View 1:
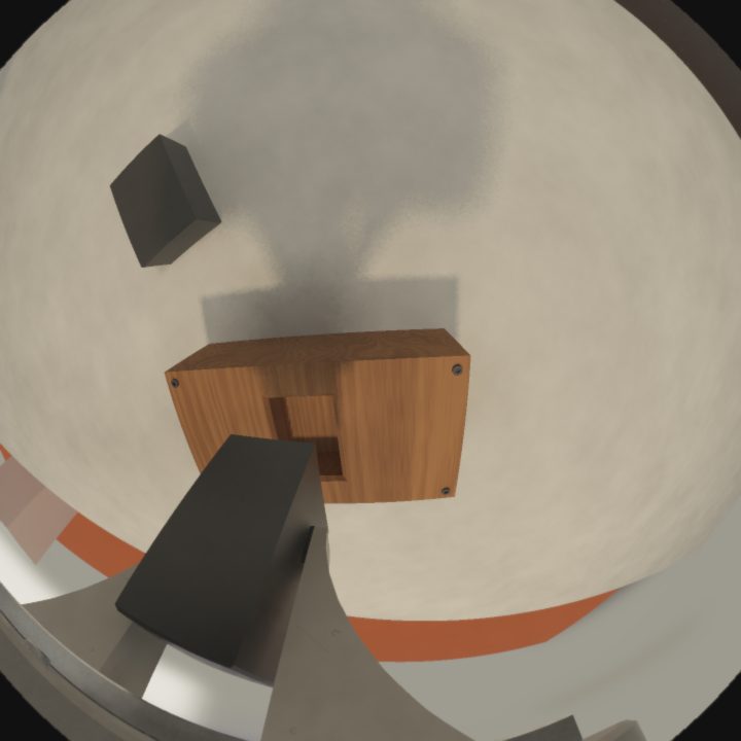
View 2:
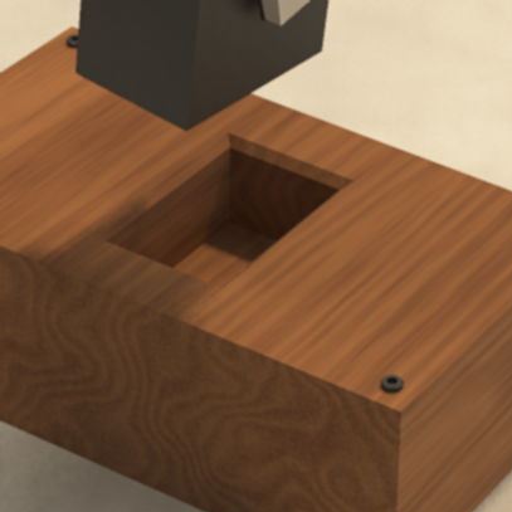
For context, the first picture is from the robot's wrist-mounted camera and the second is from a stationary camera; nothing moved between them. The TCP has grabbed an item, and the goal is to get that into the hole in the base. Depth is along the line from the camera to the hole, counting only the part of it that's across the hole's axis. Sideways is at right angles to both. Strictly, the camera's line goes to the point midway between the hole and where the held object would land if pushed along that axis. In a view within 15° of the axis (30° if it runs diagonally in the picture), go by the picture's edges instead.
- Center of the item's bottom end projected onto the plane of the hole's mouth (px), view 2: (203, 222)
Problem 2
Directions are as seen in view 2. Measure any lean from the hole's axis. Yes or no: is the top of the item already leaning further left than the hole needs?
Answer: no
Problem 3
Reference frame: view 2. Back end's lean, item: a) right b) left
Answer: a
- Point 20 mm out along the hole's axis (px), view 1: (296, 471)
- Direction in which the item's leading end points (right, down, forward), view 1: [0.09, -0.41, 0.91]
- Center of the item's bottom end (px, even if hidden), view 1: (283, 487)
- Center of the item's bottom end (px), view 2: (201, 65)
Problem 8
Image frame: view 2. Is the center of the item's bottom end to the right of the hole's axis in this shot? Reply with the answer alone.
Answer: No
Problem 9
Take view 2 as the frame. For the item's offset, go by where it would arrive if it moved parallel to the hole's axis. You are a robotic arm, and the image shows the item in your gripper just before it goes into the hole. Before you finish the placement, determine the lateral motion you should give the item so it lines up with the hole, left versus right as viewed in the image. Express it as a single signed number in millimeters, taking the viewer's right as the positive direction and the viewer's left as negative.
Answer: +4.3 mm
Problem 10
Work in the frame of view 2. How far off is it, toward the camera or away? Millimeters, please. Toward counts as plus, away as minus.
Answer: +5.4 mm
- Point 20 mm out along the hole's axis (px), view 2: (224, 123)
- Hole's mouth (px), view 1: (306, 442)
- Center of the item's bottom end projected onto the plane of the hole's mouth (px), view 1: (304, 428)
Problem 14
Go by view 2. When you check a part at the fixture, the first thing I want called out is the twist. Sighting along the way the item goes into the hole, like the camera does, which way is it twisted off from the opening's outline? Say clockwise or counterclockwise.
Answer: clockwise
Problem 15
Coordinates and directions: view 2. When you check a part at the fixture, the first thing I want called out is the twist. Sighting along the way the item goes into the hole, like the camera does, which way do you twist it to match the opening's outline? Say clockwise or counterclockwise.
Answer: counterclockwise
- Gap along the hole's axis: 36.5 mm
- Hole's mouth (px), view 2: (225, 207)
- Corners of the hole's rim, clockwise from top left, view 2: (104, 233), (229, 139), (340, 181), (219, 280)
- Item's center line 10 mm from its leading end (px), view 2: (205, 20)
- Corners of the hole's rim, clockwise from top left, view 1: (266, 399), (331, 397), (342, 478), (286, 477)
